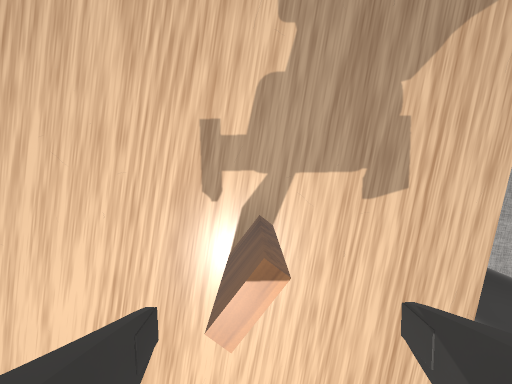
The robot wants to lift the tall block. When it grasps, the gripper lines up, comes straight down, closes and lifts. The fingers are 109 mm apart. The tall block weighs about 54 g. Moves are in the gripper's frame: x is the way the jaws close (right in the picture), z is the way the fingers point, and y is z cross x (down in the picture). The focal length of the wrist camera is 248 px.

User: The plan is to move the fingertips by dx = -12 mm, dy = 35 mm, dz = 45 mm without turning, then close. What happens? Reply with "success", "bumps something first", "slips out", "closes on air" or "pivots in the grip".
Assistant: slips out
